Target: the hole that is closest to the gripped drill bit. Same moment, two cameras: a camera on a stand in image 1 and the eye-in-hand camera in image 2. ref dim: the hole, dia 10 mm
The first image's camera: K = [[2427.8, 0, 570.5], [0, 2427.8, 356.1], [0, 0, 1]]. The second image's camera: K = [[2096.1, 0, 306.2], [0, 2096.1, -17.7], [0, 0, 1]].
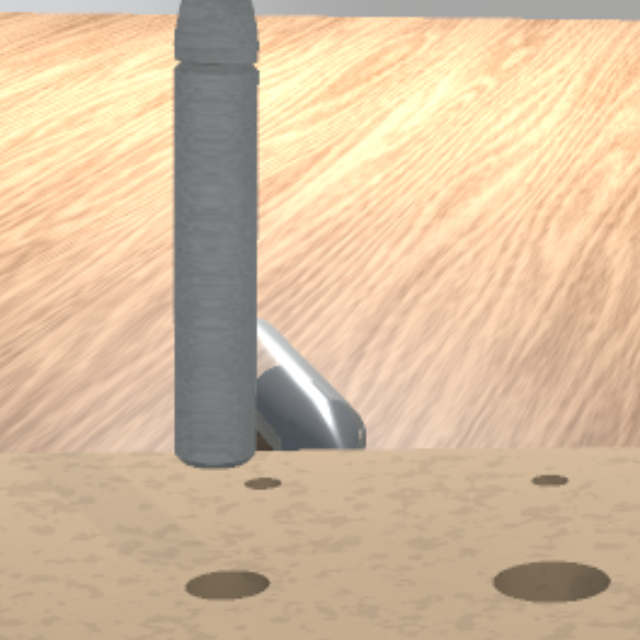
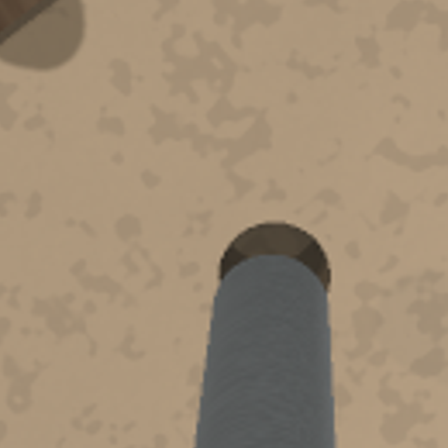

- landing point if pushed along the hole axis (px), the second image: [268, 260]
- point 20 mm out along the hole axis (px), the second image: [277, 339]
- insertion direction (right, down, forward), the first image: [0.01, 0.96, 0.26]
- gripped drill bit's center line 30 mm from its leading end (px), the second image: [265, 443]
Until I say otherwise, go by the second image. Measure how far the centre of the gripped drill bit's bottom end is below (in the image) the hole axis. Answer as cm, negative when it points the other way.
-0.2
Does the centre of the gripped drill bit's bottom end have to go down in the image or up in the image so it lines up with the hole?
down
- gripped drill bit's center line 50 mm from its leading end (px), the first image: [216, 29]
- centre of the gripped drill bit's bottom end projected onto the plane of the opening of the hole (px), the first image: [221, 589]
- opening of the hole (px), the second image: [274, 277]
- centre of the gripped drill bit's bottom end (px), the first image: [215, 460]
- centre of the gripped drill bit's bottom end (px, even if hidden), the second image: [271, 307]
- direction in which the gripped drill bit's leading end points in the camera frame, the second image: [0.00, -0.15, 0.99]
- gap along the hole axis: 1.6 cm
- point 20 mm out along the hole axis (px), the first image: [220, 423]
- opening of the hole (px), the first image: [227, 585]
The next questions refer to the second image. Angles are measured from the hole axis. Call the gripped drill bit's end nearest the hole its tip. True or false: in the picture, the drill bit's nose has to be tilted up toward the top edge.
False
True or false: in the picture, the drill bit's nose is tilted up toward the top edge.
True
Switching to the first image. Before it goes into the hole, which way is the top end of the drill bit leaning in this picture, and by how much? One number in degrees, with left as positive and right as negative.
-3°
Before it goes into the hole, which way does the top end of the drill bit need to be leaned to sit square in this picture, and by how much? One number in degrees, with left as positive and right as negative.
3°
